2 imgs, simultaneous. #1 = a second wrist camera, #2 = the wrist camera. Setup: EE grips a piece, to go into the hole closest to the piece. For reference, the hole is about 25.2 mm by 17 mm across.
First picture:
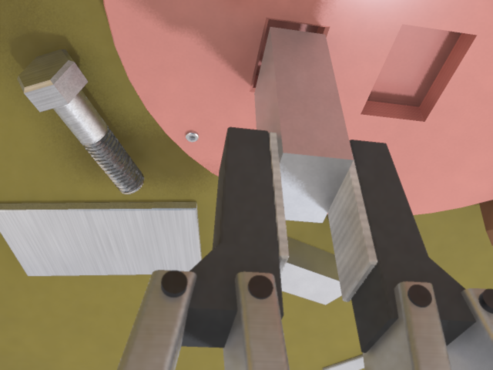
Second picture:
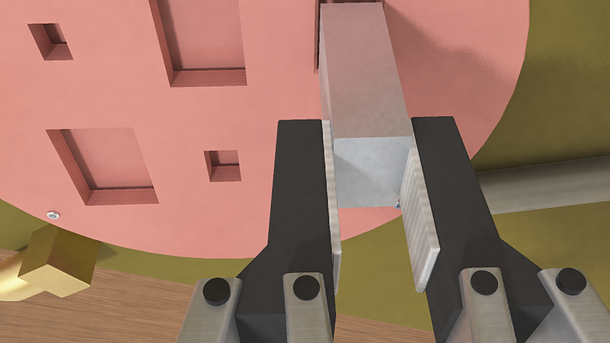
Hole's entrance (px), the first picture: (287, 61)
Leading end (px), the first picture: (288, 65)
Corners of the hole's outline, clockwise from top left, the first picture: (268, 21), (325, 29), (303, 95), (252, 89)
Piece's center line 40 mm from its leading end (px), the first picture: (300, 162)
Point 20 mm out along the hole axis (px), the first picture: (293, 104)
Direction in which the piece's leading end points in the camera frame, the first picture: [-0.03, -0.77, 0.64]
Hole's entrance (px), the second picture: (347, 36)
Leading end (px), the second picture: (348, 41)
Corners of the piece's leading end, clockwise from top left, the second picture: (320, 3), (381, 2), (372, 74), (318, 75)
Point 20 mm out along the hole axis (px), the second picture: (354, 82)
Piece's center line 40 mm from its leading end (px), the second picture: (363, 144)
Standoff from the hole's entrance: 2.3 mm
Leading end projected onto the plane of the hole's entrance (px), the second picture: (347, 36)
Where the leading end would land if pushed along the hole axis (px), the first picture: (287, 61)
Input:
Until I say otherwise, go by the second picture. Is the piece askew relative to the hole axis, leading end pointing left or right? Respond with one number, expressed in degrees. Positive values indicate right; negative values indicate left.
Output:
0
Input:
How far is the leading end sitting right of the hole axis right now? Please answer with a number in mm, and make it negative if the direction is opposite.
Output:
0.0
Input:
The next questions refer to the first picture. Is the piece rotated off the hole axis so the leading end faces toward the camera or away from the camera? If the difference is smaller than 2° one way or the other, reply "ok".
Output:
ok
